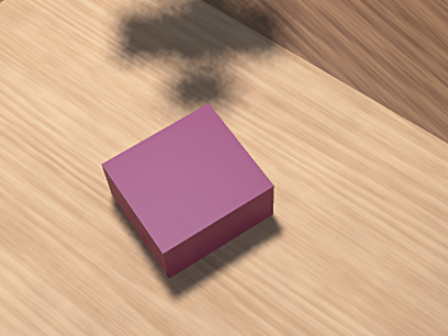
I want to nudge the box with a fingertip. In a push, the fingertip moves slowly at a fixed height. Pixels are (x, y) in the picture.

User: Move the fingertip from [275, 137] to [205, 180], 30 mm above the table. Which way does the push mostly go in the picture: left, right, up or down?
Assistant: left

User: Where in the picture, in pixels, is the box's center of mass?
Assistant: [189, 189]

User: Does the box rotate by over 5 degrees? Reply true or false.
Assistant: false
